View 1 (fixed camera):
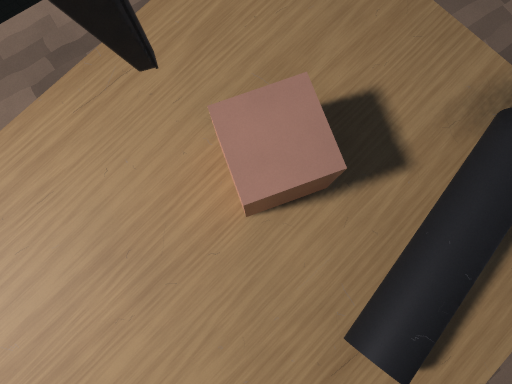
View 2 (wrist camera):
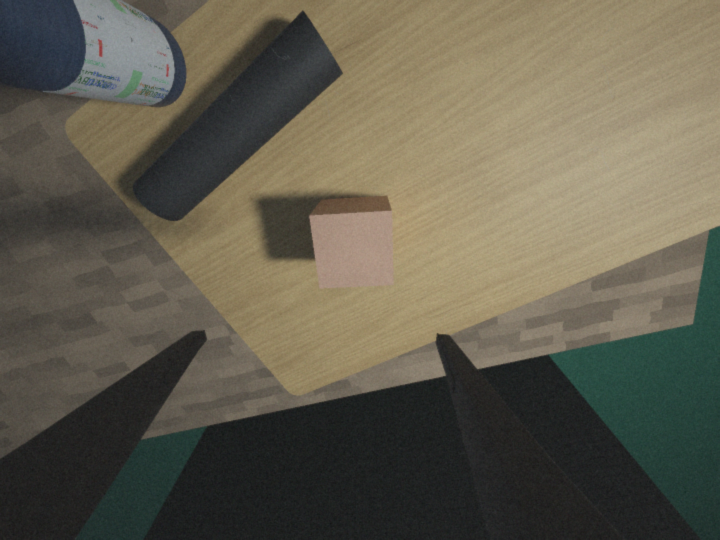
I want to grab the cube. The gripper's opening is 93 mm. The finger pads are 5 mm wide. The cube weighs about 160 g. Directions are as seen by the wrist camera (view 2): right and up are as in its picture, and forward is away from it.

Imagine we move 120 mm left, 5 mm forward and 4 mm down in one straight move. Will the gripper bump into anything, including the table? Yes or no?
No

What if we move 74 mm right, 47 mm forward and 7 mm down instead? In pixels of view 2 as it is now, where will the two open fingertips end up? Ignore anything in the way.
[379, 328] and [546, 330]

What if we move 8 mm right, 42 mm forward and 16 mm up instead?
[260, 289] and [430, 291]

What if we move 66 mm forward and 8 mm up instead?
[260, 298] and [408, 300]

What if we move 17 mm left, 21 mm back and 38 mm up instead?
[122, 236] and [399, 237]

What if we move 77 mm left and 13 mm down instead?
[17, 365] and [242, 369]

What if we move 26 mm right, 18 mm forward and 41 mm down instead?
[281, 414] and [481, 418]

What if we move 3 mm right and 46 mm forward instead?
[253, 316] and [418, 318]
